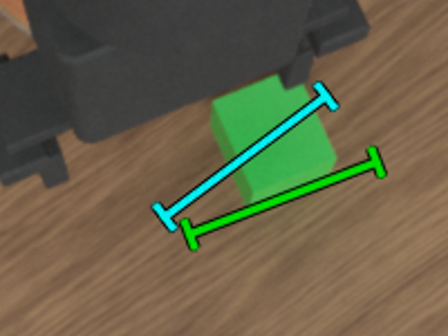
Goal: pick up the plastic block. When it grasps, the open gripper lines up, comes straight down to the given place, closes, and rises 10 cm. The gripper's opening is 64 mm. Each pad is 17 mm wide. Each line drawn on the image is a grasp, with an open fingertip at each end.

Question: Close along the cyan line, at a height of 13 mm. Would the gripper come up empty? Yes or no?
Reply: No
